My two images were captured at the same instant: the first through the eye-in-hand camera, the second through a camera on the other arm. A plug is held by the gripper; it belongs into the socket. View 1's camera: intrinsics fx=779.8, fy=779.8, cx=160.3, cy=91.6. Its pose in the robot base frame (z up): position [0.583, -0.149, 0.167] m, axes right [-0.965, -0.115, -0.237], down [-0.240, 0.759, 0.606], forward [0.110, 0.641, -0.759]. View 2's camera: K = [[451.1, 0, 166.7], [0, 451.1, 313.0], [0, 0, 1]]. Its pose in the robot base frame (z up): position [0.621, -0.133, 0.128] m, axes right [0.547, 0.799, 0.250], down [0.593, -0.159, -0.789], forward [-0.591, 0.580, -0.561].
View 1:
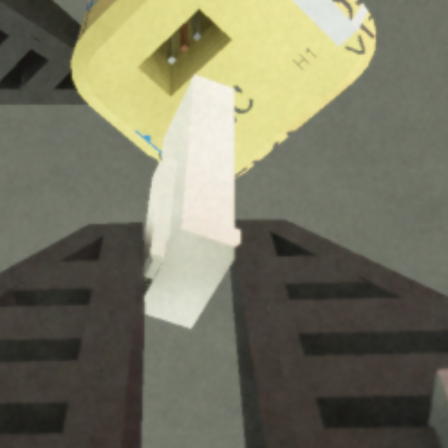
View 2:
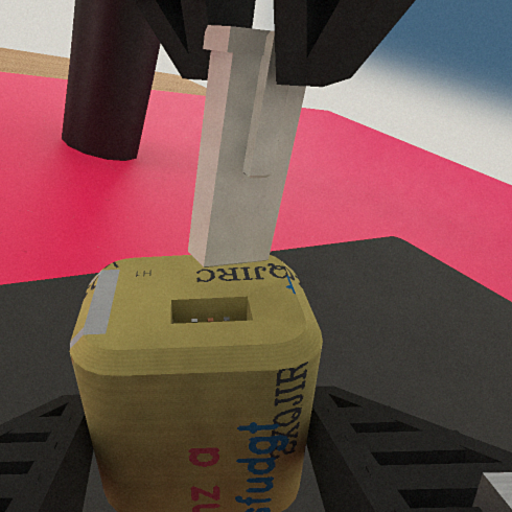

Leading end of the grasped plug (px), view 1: [198, 112]
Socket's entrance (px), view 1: [184, 53]
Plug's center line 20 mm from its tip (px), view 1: [189, 245]
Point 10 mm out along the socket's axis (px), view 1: [186, 92]
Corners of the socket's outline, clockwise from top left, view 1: [137, 67], [199, 8], [232, 39], [170, 97]
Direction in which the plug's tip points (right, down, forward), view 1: [0.08, -0.55, 0.83]
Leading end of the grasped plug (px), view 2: [227, 257]
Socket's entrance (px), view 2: [210, 309]
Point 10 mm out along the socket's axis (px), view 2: [209, 234]
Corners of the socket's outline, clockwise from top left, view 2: [171, 299], [247, 296], [253, 320], [170, 323]
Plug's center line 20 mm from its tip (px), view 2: [257, 78]
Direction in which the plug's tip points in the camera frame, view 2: [-0.08, 0.85, 0.53]
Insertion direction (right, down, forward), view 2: [0.07, 0.82, 0.57]
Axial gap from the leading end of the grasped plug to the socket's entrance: 4.7 mm
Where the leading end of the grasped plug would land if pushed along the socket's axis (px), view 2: [227, 289]
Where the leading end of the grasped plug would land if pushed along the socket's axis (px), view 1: [197, 93]
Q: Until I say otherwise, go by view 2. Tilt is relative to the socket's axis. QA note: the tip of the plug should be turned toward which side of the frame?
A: Right
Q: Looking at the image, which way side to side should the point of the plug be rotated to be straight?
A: Right
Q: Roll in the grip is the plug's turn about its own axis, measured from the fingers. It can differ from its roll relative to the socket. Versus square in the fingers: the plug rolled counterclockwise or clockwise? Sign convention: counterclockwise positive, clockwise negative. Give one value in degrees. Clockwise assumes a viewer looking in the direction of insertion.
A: -23
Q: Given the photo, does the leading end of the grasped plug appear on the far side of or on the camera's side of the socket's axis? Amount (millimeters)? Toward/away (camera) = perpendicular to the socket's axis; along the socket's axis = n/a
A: Far side, 4.6 mm
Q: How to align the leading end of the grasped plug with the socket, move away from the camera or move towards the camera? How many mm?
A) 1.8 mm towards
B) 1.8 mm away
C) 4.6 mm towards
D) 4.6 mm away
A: C
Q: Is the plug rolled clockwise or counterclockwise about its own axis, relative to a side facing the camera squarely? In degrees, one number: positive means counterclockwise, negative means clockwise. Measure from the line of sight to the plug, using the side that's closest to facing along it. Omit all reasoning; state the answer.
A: +32
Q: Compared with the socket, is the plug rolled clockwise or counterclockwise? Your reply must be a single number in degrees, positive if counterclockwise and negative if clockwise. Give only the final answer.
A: +23
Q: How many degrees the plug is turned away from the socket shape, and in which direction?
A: 23° counterclockwise
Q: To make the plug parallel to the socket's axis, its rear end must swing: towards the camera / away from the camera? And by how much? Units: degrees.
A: Towards, 3°
